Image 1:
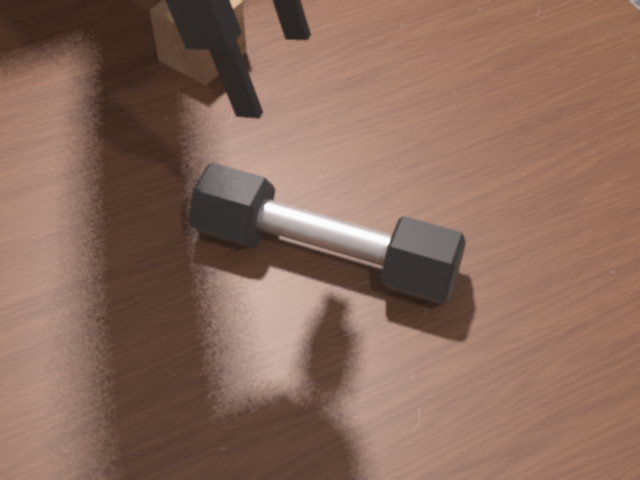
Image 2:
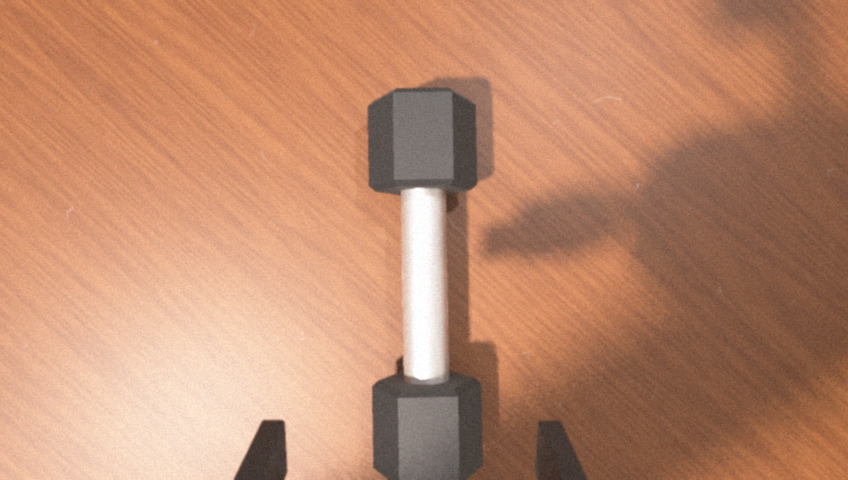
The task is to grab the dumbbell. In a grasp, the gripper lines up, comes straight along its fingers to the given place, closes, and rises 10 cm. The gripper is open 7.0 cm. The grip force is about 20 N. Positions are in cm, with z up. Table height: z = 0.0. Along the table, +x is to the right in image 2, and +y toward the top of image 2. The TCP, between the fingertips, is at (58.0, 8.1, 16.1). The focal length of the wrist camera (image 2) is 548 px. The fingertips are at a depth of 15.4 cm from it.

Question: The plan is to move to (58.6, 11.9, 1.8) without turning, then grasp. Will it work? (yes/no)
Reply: yes

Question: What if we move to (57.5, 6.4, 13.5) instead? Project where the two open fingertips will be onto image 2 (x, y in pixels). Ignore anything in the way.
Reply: (292, 469) and (504, 469)

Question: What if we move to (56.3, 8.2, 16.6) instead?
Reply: (223, 447) and (479, 448)

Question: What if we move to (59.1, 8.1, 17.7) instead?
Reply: (319, 467) and (595, 467)

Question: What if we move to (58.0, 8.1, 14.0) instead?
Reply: (302, 421) and (520, 422)

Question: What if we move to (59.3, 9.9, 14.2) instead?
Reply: (345, 368) and (565, 369)
